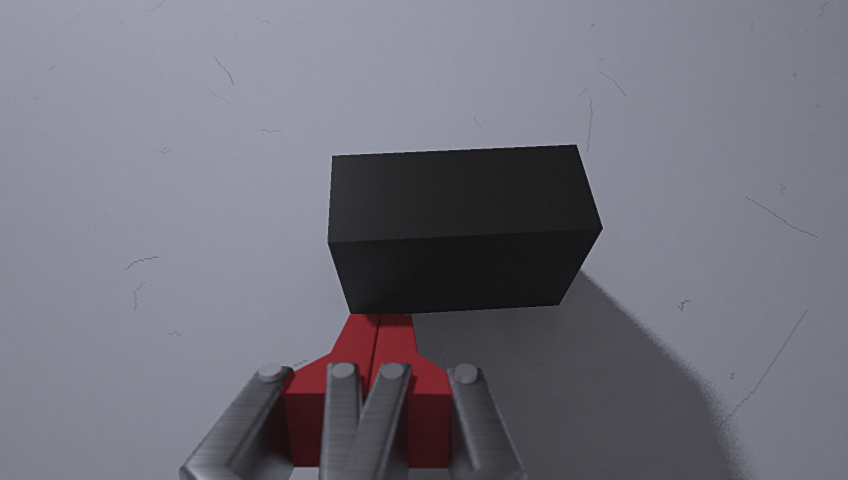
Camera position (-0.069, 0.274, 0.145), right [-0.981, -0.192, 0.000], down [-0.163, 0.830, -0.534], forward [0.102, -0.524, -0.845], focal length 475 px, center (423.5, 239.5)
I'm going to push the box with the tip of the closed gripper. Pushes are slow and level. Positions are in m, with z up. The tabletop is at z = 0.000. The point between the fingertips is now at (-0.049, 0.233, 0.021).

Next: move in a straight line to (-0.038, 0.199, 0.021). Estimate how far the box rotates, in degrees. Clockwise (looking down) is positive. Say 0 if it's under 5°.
30
